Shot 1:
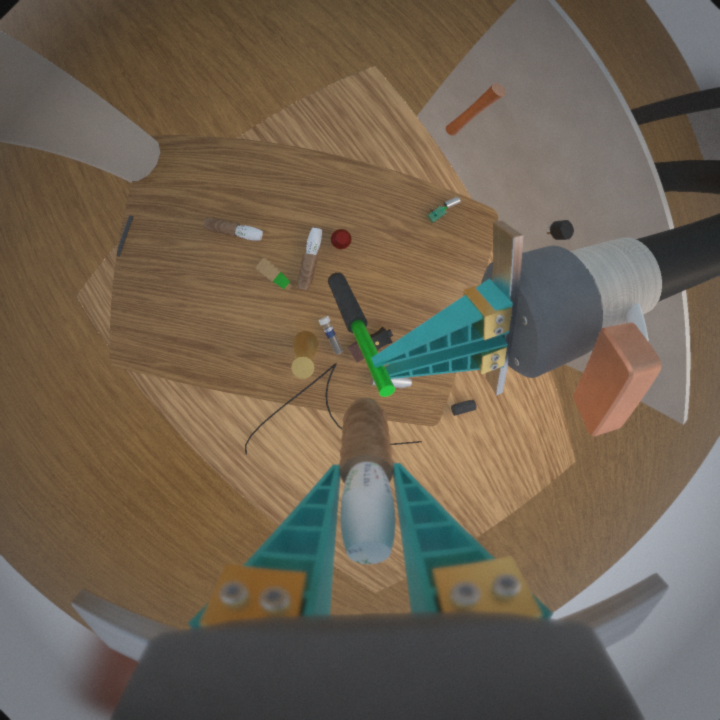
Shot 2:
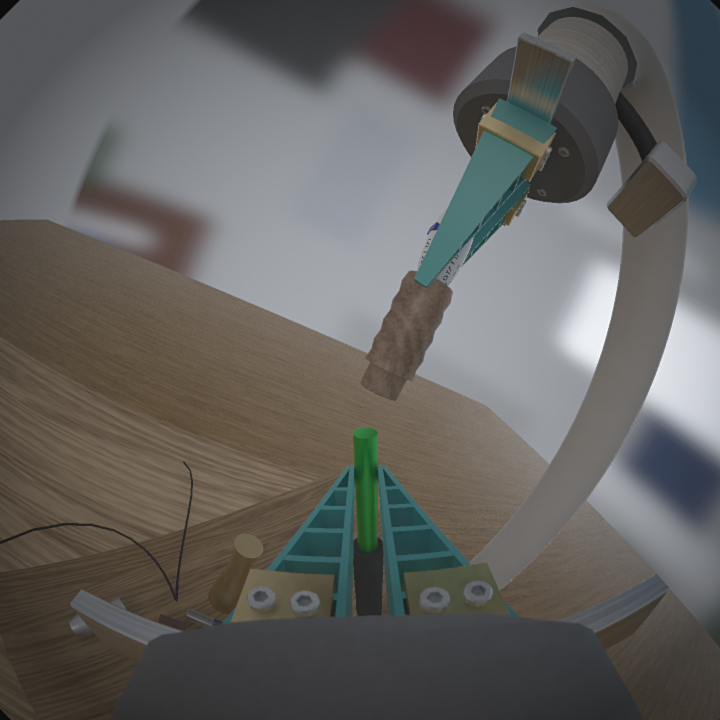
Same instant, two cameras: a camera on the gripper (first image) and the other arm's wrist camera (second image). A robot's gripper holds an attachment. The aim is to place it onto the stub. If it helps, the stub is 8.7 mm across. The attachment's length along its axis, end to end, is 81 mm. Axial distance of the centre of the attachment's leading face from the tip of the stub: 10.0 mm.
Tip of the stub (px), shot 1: (387, 391)
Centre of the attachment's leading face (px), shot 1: (365, 411)
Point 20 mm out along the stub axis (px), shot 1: (401, 421)
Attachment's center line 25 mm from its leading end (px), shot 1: (365, 441)
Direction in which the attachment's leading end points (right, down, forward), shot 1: [-0.01, -0.37, 0.93]
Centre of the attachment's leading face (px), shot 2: (378, 391)
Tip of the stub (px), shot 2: (365, 432)
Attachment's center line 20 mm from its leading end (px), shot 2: (401, 344)
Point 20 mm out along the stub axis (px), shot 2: (364, 378)
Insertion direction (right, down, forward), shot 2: [0.02, 0.97, 0.26]
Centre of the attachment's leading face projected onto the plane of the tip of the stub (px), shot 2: (378, 415)
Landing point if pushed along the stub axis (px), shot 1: (359, 395)
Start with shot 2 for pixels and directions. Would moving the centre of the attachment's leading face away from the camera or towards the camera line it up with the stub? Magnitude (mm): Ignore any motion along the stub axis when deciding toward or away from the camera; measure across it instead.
14.5 mm towards
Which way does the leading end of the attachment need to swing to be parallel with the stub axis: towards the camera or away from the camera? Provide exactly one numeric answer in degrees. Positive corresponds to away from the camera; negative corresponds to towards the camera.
10
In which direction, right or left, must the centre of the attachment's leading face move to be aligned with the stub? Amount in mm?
4.9 mm left
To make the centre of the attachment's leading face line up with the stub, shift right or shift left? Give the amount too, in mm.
4.9 mm left
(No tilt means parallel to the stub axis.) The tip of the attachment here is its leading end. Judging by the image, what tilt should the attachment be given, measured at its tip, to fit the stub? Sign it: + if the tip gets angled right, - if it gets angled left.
26°
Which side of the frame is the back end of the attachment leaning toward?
Right
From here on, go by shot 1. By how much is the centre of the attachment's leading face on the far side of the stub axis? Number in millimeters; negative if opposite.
-5.5
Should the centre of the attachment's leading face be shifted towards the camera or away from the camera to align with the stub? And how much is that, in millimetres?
5.5 mm away
